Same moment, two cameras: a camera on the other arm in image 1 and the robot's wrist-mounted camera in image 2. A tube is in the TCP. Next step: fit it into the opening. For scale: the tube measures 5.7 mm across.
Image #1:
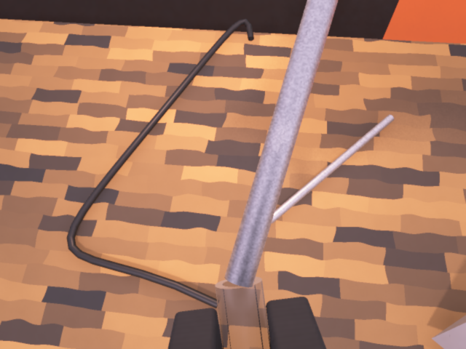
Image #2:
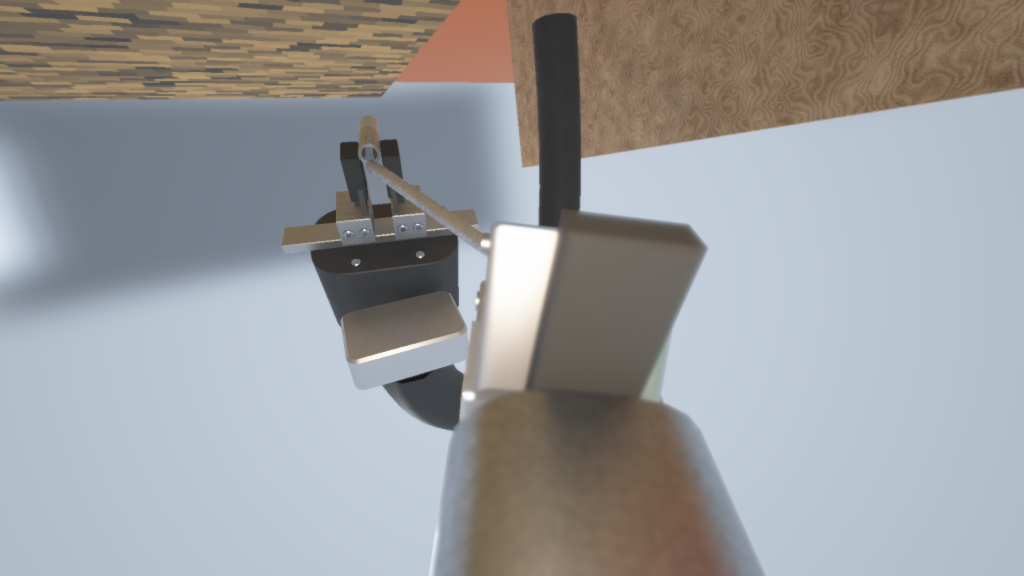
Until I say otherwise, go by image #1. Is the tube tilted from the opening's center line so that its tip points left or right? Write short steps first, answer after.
Tip at (238, 281)
50 mm back along its center line: (311, 36)
If it were straight, that would be at (206, 31)
The difference has a component of 102.0 px right
At about 5.04 px/mm, that's 102.0 / 5.04 = 20.2 mm
Its tail end leans asin(20.2 / 50) = 24° that way, so its tip points left
Answer: Left

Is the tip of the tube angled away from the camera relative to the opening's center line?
Yes

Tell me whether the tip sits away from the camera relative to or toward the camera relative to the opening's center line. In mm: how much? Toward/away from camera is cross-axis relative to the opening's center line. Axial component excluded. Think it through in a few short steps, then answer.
Image #1: tip at (238, 281), opening at (238, 282)
Image #2: tip at (371, 165), opening at (369, 154)
Let g be the gap along the axis, d the offset away from image #1's camera, and s the offset to the right in image #1
s ≈ 0.0 mm
In image #1 it looks 0.2 mm out along the axis: 0.97 g + 0.23 d = 0.2
In image #2 it looks 5.0 mm out along the axis: 0.3 g - 0.94 d - 0.19 s = 5.0
Solving: g = 1.4 mm, d = -4.9 mm
Answer: Toward, 4.9 mm
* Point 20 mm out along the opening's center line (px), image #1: (226, 186)
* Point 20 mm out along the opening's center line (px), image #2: (369, 169)
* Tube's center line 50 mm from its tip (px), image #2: (427, 205)
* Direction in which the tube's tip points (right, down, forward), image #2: [-0.64, -0.48, 0.60]
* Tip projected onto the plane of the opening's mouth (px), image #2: (371, 164)
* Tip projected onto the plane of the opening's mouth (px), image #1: (239, 288)
